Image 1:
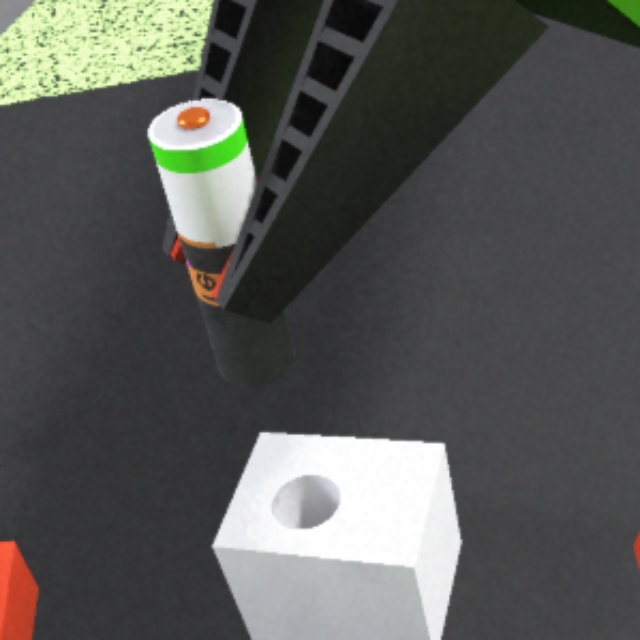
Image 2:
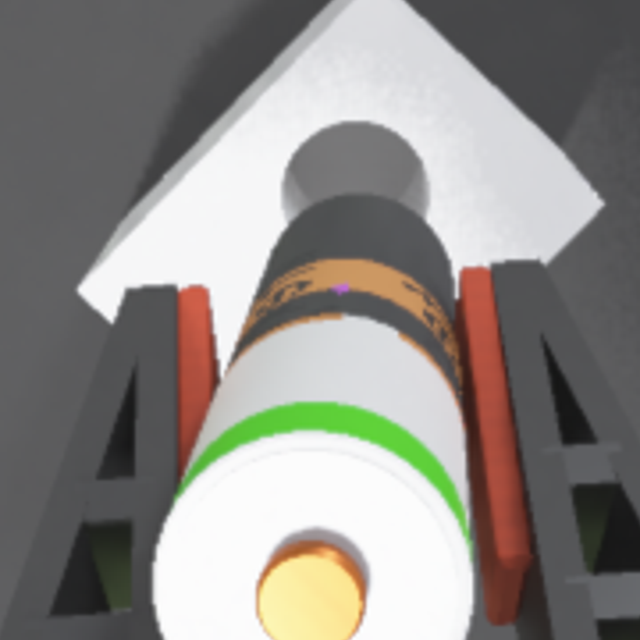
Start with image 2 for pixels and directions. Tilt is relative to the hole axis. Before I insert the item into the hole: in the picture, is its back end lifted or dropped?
Dropped
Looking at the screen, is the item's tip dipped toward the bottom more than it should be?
No
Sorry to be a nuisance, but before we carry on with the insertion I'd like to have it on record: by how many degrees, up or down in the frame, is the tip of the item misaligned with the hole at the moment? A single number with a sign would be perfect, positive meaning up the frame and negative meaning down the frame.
+2°
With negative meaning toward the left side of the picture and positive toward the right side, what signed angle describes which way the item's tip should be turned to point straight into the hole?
-3°
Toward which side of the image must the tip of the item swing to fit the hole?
Left
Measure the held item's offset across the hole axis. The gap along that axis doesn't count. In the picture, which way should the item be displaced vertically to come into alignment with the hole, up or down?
Down
